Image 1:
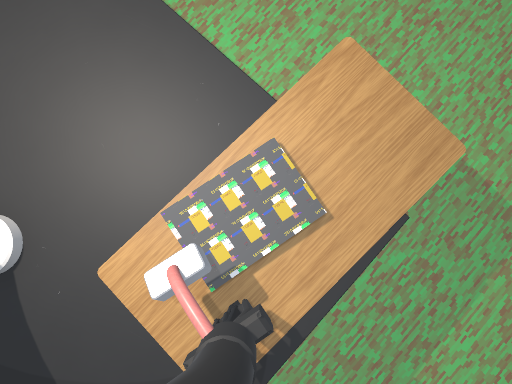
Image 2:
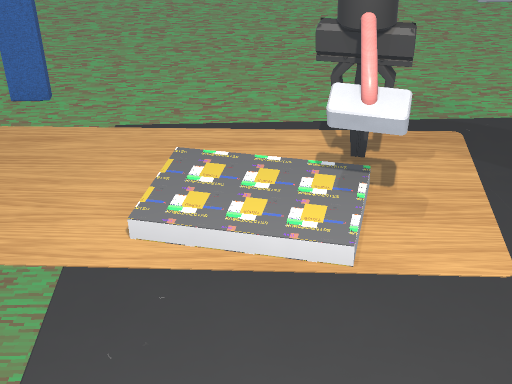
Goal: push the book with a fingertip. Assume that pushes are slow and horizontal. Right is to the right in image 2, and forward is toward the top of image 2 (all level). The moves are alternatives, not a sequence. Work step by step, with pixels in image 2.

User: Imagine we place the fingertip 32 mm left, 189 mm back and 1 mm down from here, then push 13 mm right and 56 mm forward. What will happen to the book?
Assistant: Center of mass: [255, 200]
Path: [346, 268] to [355, 227]
Looking along the push, its line passes 96 mm right of the center of mass.
Pushing on the right turns it counterclockwise.
Answer: It slides, and turns counterclockwise by about 15° (seen from above).

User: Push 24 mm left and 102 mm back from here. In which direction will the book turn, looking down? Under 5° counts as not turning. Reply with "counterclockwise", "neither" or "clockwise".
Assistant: Center of mass: [255, 200]
Path: [358, 152] to [345, 207]
Looking along the push, its line passes 83 mm left of the center of mass.
Pushing on the left turns it clockwise.
Answer: clockwise

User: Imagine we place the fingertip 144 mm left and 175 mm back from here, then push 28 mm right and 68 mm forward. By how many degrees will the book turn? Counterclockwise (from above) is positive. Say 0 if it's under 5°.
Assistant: Center of mass: [255, 200]
Path: [209, 257] to [244, 211]
Looking along the push, its line passes 1 mm left of the center of mass.
That leaves almost no lever to turn it.
Answer: 0

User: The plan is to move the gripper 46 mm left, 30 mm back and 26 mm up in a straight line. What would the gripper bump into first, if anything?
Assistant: Path of the gripper's tip: [358, 152] to [316, 145]
Height above the table: 13 mm to 39 mm
Nothing is in the way.
Answer: Nothing

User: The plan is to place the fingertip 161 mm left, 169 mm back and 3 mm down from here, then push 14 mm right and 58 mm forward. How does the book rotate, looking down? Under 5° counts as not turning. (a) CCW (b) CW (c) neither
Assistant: Center of mass: [255, 200]
Path: [189, 256] to [209, 217]
Looking along the push, its line passes 34 mm left of the center of mass.
Pushing on the left turns it clockwise.
Answer: b

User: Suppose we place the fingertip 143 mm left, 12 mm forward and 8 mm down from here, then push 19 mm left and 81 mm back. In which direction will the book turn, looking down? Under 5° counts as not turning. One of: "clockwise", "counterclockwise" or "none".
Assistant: Center of mass: [255, 200]
Path: [220, 156] to [196, 197]
Looking along the push, its line passes 58 mm right of the center of mass.
Pushing on the right turns it counterclockwise.
Answer: counterclockwise

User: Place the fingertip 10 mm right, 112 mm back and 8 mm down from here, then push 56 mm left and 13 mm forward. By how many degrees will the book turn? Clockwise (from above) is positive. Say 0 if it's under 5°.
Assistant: Center of mass: [255, 200]
Path: [384, 220] to [321, 213]
The line of the push goes through the center of mass.
That leaves almost no lever to turn it.
Answer: 0

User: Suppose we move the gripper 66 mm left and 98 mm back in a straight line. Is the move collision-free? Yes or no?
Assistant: Path of the gripper's tip: [358, 152] to [298, 205]
Height above the table: 13 mm to 13 mm
After 34 mm, a finger hits the book at [342, 163].
Answer: No
